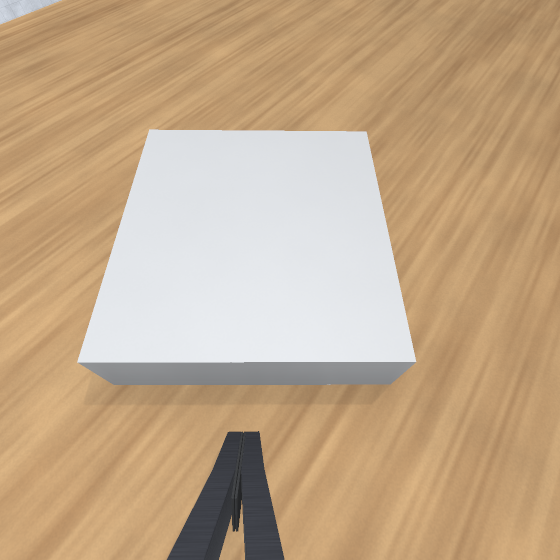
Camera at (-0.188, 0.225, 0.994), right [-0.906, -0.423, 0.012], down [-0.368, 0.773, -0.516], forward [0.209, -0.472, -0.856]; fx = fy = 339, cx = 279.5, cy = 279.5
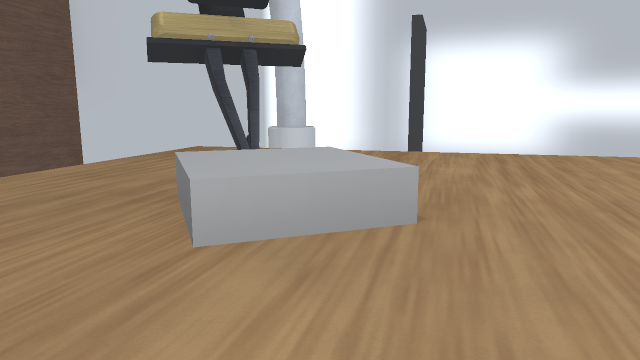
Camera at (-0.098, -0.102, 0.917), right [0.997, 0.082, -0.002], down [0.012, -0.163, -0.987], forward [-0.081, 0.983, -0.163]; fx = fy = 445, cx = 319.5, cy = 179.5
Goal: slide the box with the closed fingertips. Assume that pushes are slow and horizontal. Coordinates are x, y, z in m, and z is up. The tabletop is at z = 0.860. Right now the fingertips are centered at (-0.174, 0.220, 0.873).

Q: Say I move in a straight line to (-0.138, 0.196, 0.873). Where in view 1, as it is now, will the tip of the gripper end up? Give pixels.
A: (189, 337)

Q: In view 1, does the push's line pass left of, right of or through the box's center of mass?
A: Left of it

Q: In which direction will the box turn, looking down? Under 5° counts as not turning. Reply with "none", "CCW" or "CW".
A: CW

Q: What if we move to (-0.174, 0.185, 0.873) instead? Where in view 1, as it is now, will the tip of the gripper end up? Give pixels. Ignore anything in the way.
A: (288, 351)

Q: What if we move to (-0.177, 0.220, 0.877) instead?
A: (250, 447)

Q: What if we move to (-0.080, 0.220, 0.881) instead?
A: (10, 319)

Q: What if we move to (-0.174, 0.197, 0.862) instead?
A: (274, 387)

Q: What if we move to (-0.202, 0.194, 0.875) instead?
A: (351, 407)

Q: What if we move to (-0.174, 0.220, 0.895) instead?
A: (237, 436)
